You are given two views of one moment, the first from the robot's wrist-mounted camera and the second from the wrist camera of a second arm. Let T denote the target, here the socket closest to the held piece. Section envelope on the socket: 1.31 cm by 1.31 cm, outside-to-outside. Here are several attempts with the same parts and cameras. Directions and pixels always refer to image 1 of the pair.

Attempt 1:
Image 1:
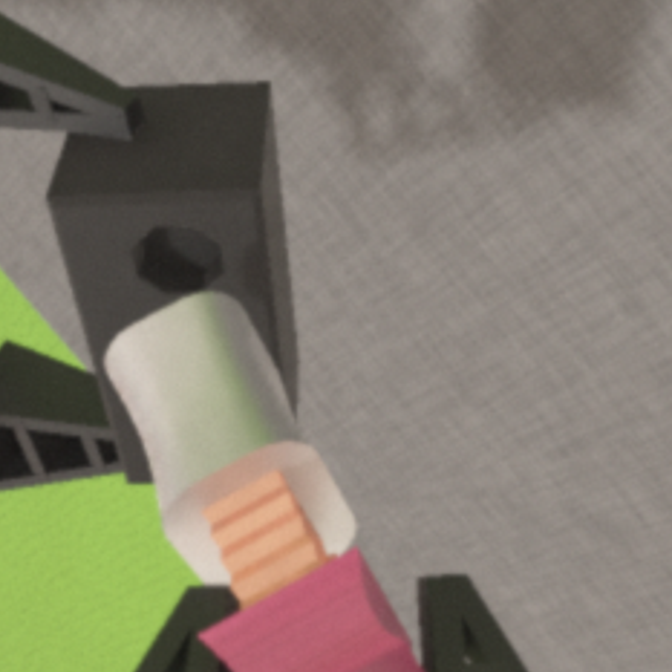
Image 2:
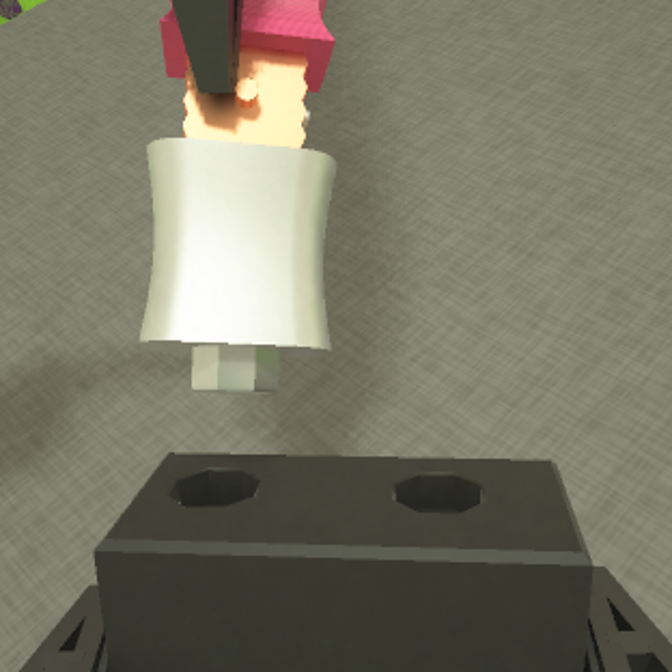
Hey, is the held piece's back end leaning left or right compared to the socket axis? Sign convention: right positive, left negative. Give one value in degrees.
22
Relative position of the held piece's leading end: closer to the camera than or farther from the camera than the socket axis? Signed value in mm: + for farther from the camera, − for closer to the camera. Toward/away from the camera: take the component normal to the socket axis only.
3.0

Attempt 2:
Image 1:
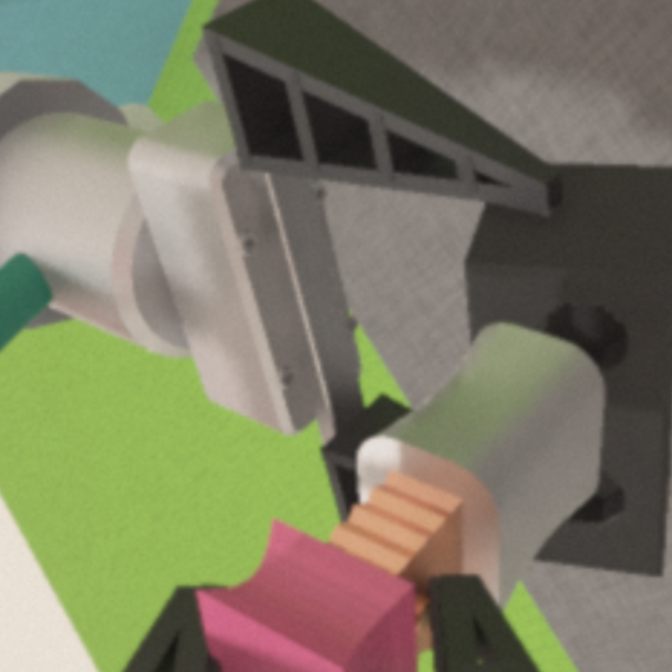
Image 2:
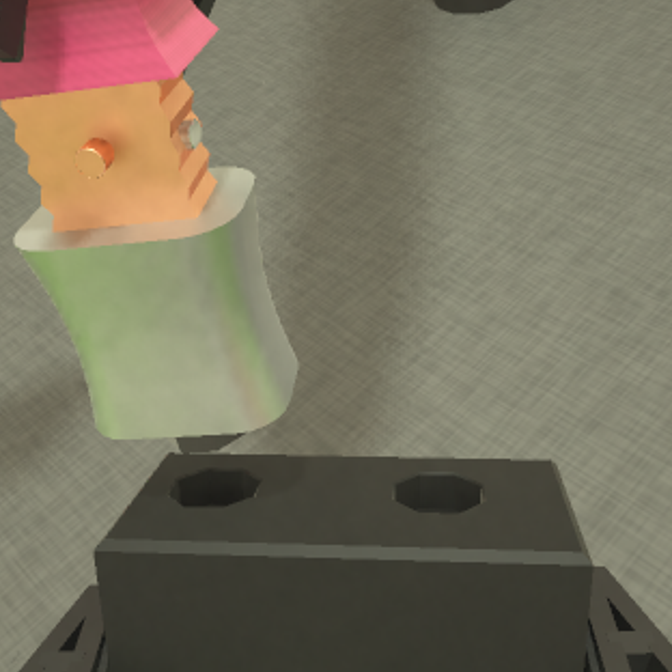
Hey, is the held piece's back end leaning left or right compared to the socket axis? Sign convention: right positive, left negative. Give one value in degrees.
-19
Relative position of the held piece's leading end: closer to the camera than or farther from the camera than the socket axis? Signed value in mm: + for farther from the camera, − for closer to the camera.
1.2
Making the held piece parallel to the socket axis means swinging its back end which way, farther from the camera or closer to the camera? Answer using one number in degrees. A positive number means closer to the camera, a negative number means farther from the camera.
-3

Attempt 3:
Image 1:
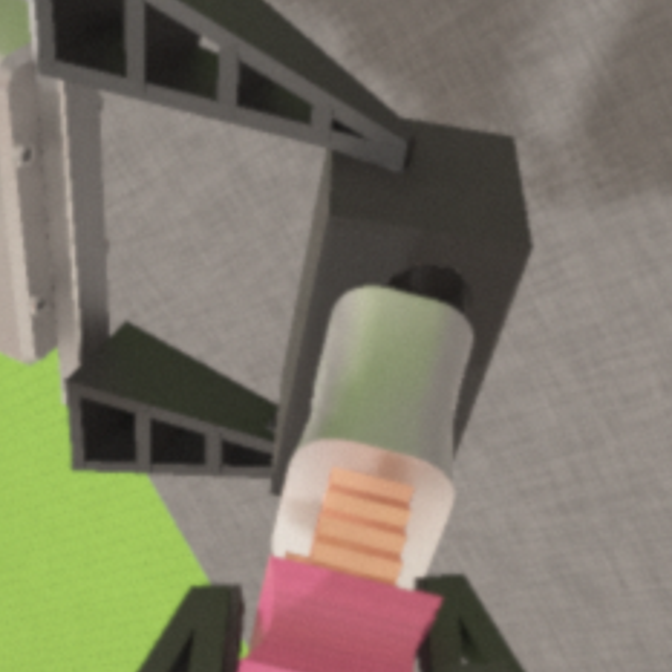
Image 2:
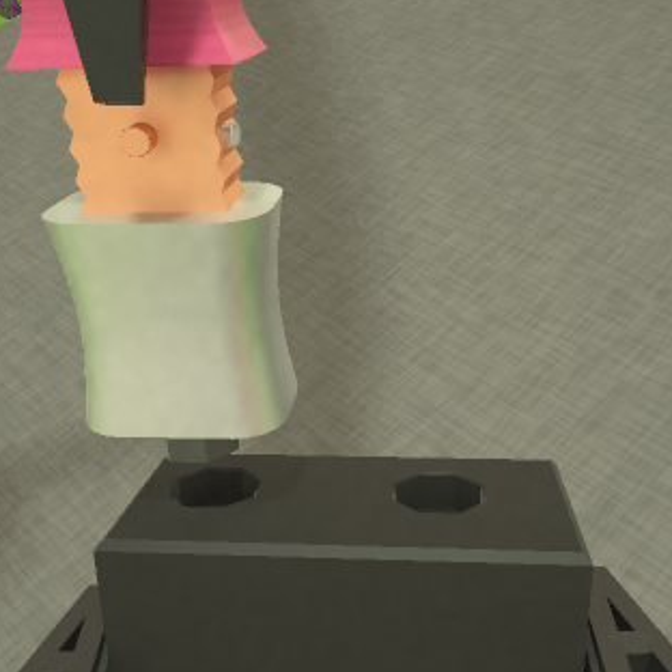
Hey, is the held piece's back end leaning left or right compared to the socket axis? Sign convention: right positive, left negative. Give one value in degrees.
-8
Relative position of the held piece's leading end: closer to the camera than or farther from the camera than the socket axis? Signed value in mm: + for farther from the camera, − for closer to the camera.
-1.2
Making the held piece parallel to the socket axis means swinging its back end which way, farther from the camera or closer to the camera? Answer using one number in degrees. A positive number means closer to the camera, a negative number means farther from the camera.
-2
